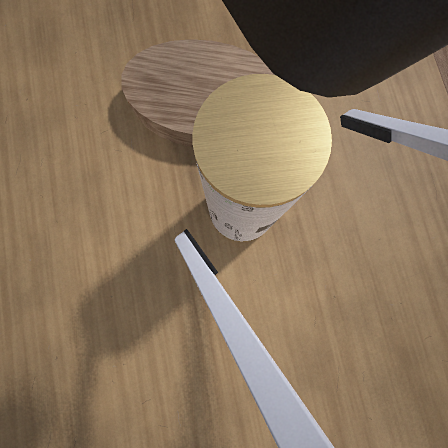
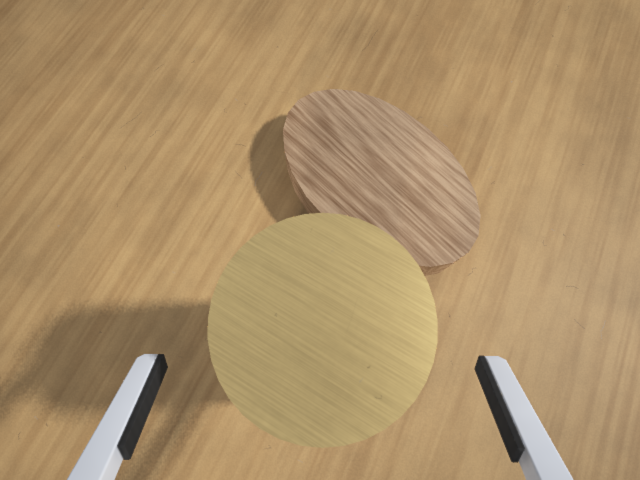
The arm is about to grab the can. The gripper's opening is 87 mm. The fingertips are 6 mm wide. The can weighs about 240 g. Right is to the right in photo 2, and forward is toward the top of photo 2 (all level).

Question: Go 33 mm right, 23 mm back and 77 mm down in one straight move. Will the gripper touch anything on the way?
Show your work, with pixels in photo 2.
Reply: Path of the gripper's tip: (321, 360) to (393, 415)
Height above the table: 110 mm to 33 mm
Nothing is in the way.
Answer: No
